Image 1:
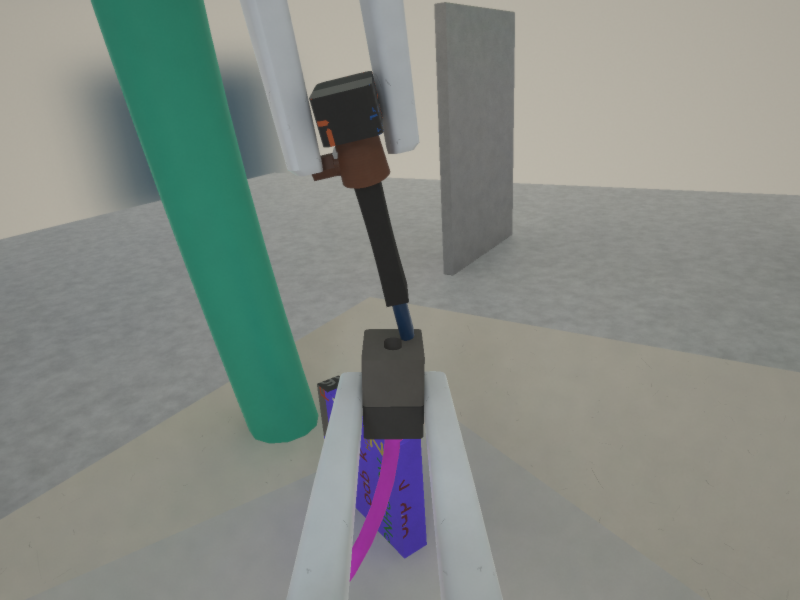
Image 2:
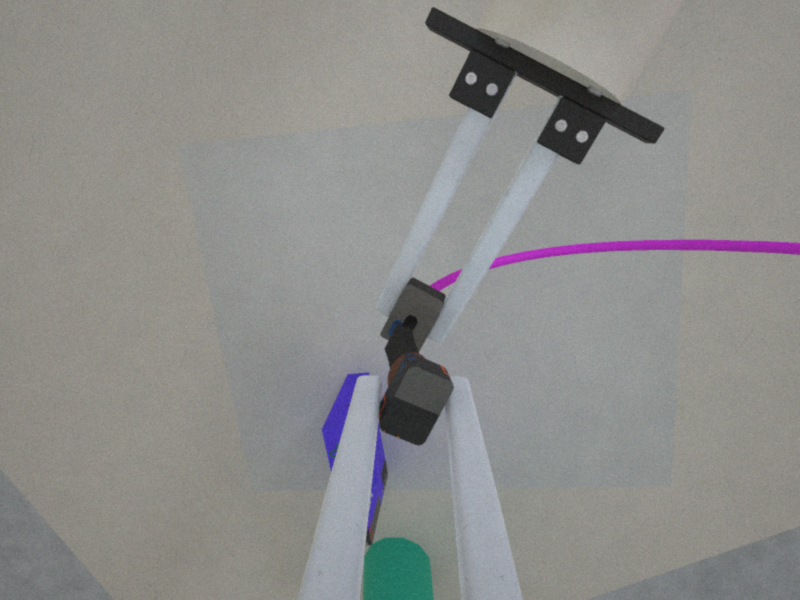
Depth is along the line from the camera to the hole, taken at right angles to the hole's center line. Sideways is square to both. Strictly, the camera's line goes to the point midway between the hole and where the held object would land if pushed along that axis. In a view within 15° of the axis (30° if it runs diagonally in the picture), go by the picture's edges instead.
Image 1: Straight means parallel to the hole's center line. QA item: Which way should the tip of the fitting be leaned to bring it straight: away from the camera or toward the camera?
The tip should be leaned 9° toward the camera.
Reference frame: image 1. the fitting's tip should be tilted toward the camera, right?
yes
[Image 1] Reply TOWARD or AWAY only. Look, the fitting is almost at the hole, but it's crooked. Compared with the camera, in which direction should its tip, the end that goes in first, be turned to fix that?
TOWARD
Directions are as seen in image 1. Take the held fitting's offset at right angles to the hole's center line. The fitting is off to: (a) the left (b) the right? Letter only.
b
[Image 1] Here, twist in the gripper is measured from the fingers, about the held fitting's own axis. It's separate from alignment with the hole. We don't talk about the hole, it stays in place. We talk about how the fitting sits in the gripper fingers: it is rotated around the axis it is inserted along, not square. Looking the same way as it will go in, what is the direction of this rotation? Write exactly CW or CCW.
CW
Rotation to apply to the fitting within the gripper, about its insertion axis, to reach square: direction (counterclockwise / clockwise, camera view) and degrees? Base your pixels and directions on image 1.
counterclockwise, 26°
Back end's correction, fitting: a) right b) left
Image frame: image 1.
a
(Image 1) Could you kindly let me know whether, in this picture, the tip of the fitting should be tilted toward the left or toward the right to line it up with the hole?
The tip should be tilted toward the left.
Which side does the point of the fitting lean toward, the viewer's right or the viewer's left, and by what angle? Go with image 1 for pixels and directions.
The viewer's right, 13°
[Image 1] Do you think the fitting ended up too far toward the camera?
No
